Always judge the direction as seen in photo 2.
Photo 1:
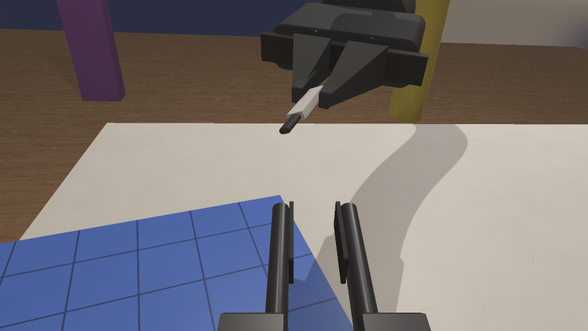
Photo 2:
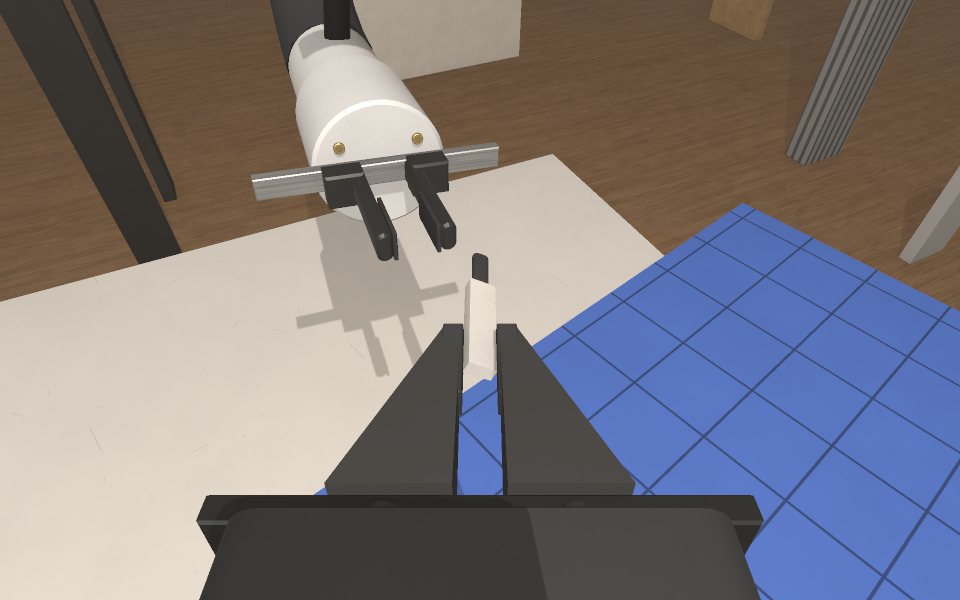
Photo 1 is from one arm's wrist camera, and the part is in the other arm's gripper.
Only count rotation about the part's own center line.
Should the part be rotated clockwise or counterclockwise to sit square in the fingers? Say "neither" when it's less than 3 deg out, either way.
Counterclockwise
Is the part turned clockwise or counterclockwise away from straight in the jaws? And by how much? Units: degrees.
25 deg clockwise
